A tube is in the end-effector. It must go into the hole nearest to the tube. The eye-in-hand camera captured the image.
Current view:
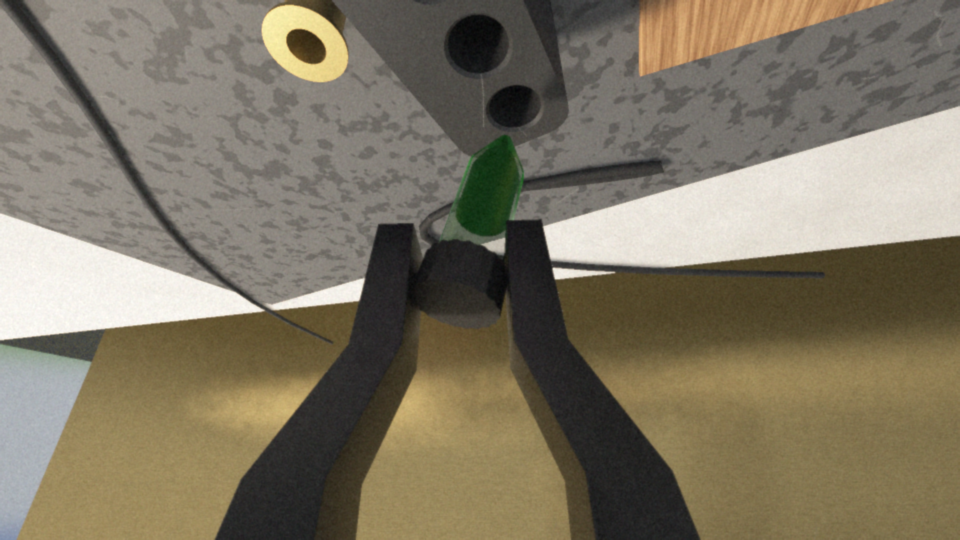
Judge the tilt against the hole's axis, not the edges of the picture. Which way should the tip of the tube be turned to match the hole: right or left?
Left
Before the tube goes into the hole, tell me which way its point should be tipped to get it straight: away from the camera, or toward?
Toward
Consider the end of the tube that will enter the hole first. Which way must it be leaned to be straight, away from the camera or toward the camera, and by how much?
Toward the camera, 10°
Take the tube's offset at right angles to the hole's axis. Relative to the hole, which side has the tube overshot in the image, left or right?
Left
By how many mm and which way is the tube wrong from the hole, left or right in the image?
3.6 mm left
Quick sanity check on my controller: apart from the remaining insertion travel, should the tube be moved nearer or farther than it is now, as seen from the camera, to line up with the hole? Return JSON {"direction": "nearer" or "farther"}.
{"direction": "farther"}
